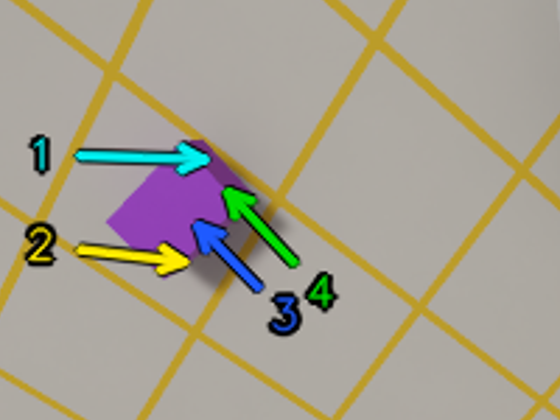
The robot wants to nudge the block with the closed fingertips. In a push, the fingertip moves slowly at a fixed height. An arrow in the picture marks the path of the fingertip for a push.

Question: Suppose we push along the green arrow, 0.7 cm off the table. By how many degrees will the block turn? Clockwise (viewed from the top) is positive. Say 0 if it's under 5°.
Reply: -34
